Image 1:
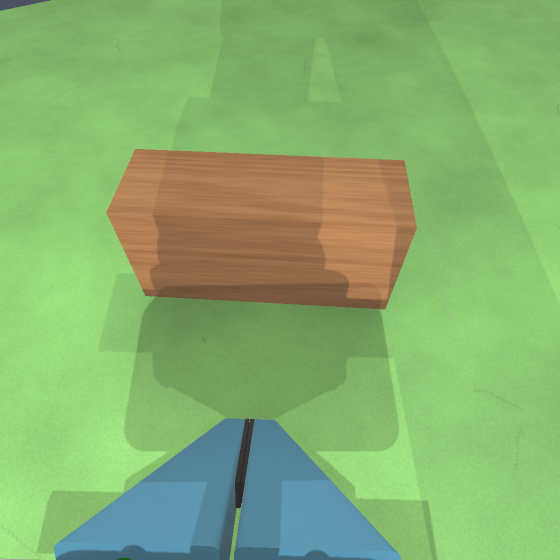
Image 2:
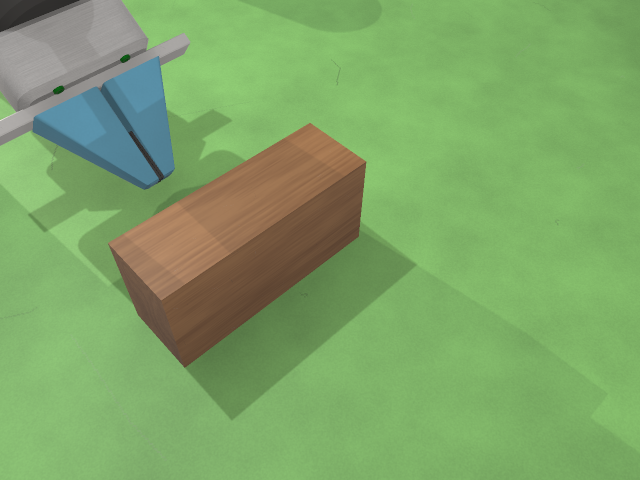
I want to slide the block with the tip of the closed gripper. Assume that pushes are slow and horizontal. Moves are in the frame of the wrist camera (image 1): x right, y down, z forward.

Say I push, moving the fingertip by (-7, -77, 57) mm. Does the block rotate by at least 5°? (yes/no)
yes
